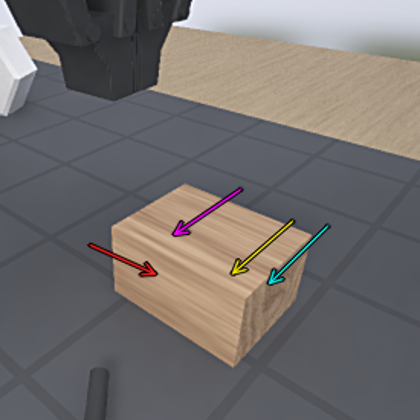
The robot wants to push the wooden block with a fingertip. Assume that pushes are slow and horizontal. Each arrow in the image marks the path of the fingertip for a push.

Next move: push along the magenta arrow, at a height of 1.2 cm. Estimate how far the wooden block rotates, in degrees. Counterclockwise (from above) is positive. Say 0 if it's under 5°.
42
